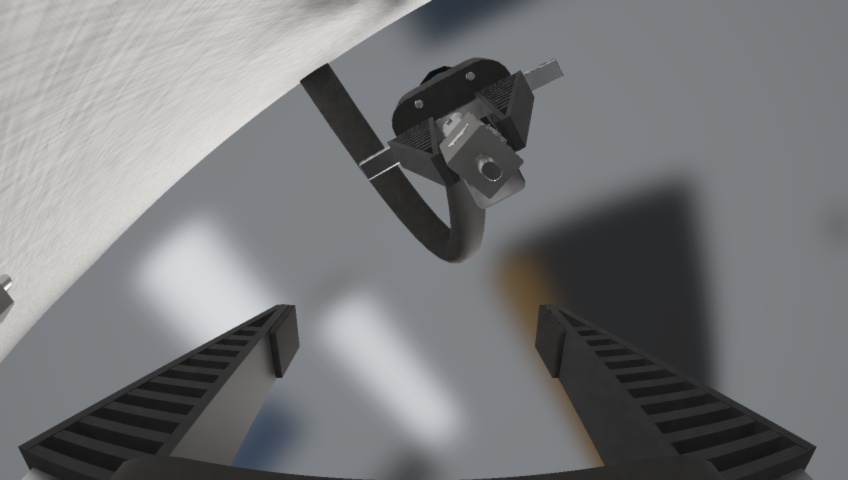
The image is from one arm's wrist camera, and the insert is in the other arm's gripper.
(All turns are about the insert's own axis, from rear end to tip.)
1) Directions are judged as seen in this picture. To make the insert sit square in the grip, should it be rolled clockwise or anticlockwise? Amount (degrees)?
20.8° clockwise
